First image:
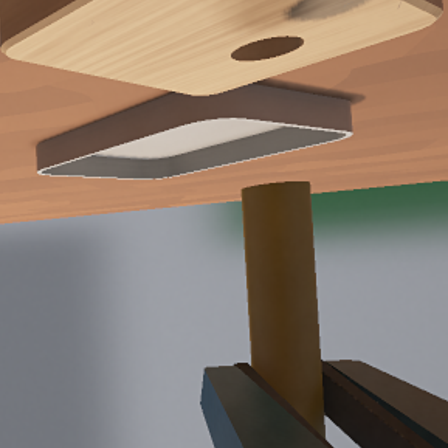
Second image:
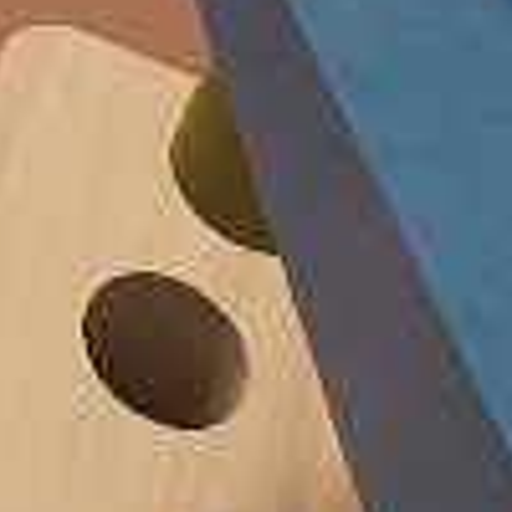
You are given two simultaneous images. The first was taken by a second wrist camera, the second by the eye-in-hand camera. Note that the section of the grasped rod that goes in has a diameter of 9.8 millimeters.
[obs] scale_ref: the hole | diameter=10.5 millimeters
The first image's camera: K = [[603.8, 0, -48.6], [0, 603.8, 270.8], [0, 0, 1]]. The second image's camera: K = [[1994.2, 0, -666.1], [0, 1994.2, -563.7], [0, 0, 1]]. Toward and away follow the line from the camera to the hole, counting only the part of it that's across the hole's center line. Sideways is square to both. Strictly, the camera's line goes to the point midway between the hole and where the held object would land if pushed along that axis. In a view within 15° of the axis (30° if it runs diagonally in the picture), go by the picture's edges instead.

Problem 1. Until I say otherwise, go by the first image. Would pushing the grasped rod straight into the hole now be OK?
Yes. It's lined up and straight, so slide it straight in.
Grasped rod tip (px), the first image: (274, 186)
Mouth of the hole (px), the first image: (266, 49)
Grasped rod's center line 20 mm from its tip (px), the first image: (282, 311)
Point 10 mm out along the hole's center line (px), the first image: (270, 111)
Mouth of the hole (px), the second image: (165, 348)
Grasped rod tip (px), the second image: (257, 176)
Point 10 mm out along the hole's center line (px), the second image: (204, 275)
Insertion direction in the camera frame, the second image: [0.03, 0.76, 0.65]
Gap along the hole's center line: 22.1 mm
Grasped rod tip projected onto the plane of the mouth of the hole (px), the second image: (165, 349)
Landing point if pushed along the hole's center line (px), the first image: (266, 49)
